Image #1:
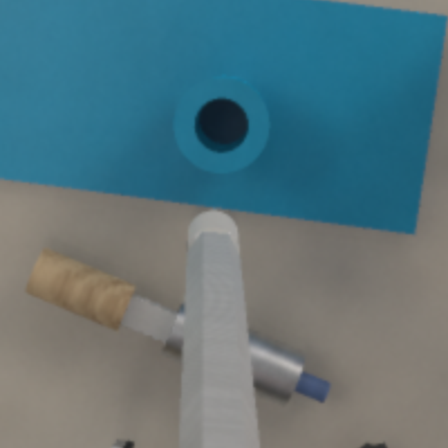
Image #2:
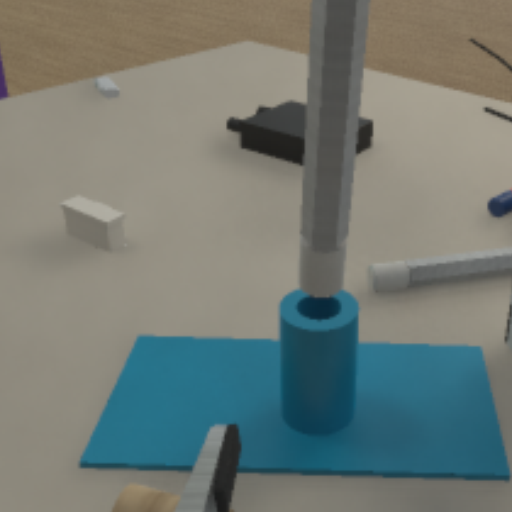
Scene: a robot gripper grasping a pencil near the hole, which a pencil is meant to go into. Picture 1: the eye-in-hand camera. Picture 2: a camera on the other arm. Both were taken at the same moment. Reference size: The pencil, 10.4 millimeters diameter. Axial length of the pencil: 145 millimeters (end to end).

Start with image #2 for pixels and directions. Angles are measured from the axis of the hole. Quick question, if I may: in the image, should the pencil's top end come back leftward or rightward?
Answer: It should come back 3° leftward.
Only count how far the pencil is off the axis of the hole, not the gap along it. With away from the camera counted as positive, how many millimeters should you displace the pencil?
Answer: 21 mm
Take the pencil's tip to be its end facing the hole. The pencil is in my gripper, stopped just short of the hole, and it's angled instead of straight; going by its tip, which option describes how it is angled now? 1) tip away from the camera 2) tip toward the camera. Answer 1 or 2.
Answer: 1
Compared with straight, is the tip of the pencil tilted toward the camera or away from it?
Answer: The tip is tilted 8° away from the camera.
